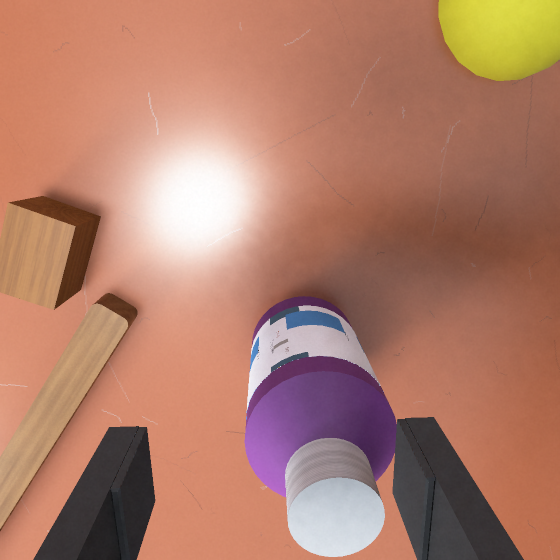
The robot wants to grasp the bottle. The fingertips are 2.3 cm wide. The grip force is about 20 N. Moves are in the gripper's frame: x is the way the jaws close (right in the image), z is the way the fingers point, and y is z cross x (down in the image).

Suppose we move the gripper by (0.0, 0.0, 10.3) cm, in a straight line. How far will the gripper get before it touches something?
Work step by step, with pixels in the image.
Path of the gripper's tip: (273, 460) to (270, 318)
Height above the table: 12.4 cm to 2.1 cm
After 3.1 cm, a finger hits the bottle at (367, 424).
Answer: About 3.1 cm
